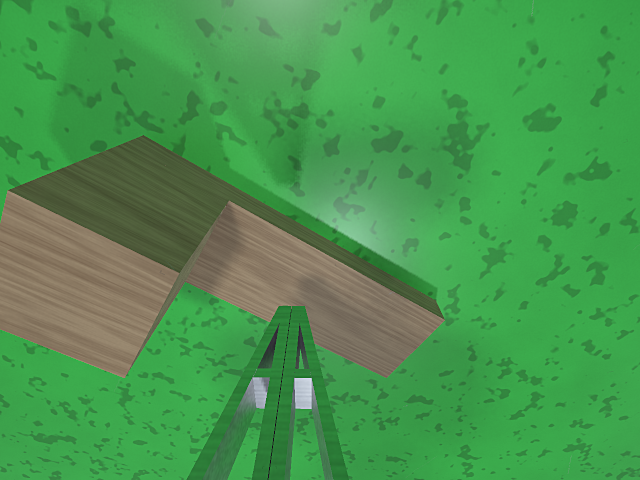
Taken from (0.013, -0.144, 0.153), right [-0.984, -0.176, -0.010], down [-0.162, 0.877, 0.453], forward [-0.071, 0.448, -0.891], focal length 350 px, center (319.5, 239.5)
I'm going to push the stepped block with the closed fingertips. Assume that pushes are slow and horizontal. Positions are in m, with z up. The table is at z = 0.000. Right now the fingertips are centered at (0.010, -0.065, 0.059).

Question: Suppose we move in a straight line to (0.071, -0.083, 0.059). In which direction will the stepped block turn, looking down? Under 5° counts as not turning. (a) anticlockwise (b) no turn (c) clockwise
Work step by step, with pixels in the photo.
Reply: The push goes from (292, 318) to (104, 243).
In the photo, it goes mostly left.
The center of mass is at (215, 262). Projected to the push's height, it's at (189, 312).
The push's line passes above the center of mass.
Pushing left, above the center of mass, turns it counterclockwise.
Answer: a
